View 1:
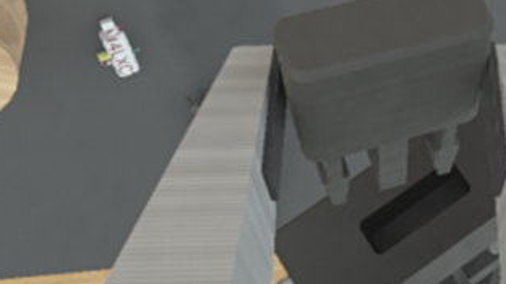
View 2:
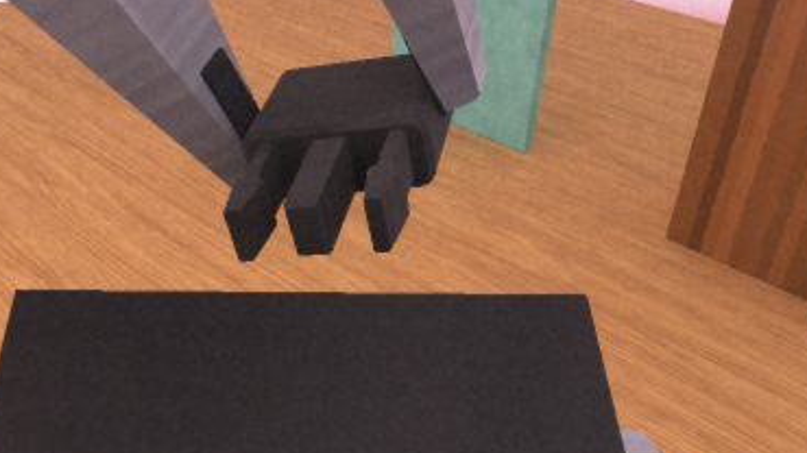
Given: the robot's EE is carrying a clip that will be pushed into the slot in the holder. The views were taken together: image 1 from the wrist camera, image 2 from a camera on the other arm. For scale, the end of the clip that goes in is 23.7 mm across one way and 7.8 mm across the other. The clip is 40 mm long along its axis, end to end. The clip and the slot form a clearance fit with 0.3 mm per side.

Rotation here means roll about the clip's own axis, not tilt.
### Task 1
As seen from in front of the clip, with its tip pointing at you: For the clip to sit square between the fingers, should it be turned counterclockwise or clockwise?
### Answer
Counterclockwise
